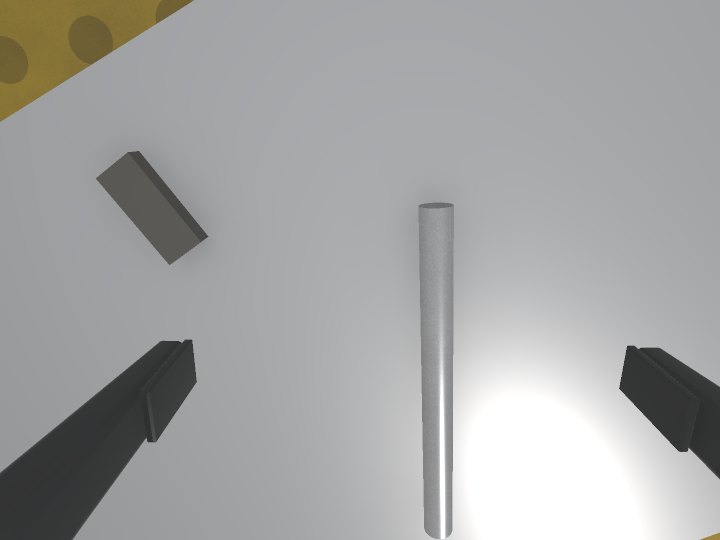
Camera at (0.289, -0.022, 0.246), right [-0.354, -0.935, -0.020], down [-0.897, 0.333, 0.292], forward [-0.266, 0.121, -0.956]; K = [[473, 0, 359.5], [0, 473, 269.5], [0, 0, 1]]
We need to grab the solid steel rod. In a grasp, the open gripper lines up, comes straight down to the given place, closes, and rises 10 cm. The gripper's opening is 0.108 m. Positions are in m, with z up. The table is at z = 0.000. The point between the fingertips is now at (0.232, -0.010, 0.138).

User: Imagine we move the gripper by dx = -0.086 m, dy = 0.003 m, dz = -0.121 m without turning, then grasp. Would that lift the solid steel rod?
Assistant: No

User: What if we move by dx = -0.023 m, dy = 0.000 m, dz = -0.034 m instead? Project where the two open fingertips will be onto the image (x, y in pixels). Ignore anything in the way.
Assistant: (260, 370) and (584, 374)

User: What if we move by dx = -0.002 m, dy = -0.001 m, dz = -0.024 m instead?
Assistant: (230, 327) and (587, 332)

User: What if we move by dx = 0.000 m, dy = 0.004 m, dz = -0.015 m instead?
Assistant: (201, 340) and (581, 345)
